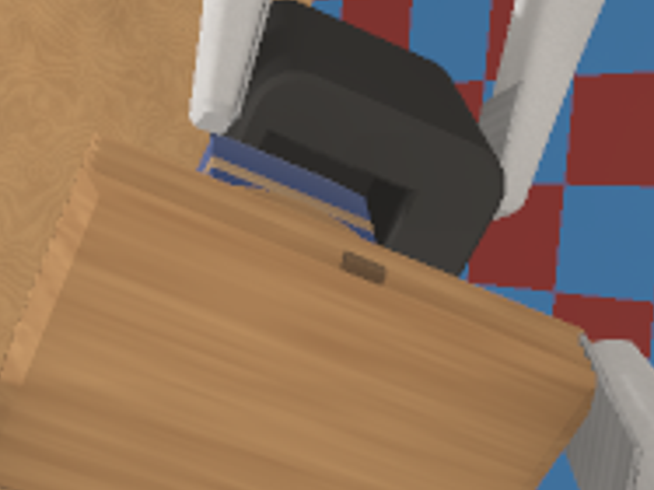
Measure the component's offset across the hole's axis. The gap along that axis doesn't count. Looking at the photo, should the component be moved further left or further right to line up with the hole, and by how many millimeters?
Further right, 8.2 mm

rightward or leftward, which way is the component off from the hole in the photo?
leftward

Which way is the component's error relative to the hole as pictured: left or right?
Left

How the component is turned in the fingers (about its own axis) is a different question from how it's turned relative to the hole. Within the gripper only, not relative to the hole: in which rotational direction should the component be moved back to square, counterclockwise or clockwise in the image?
Counterclockwise

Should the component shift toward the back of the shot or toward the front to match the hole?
Toward the back

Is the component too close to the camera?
Yes.
